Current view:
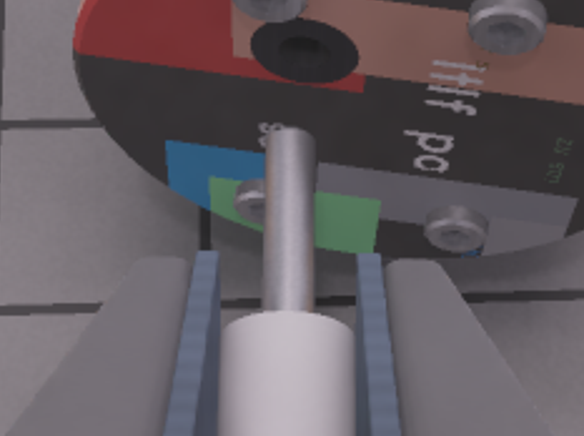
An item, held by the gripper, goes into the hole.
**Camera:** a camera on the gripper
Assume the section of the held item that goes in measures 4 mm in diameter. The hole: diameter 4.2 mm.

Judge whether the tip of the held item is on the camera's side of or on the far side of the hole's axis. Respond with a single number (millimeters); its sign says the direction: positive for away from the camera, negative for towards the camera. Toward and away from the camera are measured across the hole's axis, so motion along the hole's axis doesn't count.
0

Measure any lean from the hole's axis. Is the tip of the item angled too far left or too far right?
Too far left

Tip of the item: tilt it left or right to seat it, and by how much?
Right by 7°
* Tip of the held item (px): (290, 135)
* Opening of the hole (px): (304, 51)
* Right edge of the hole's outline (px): (329, 56)
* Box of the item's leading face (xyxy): [273, 126, 307, 145]
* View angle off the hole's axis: 55°
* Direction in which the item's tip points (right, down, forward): [0.00, -0.92, 0.40]
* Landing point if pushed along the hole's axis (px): (304, 51)
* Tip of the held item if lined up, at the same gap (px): (290, 135)
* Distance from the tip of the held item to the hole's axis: 0 mm
